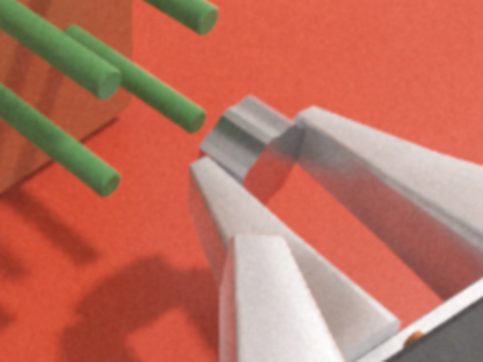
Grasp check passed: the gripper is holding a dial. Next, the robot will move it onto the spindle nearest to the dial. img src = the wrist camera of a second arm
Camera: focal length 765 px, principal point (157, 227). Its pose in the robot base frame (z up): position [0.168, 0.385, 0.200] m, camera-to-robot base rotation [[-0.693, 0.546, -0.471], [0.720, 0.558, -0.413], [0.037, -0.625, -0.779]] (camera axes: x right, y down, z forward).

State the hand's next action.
It's lined up and straight, so slide it straight on.

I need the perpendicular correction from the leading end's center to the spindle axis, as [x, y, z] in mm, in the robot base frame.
[0.1, 0.0, 0.1]

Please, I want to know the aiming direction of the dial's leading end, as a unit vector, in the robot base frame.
[0.00, -1.00, 0.00]
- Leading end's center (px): (227, 143)
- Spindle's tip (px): (198, 123)
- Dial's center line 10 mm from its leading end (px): (255, 162)
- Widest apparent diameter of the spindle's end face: 25 px
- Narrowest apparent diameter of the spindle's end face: 11 px
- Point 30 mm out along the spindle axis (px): (282, 180)
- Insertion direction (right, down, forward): [-0.72, -0.56, 0.41]
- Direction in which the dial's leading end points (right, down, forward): [-0.72, -0.56, 0.41]
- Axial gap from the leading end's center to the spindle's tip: 10.7 mm
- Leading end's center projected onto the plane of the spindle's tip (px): (198, 123)
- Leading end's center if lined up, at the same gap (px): (227, 142)
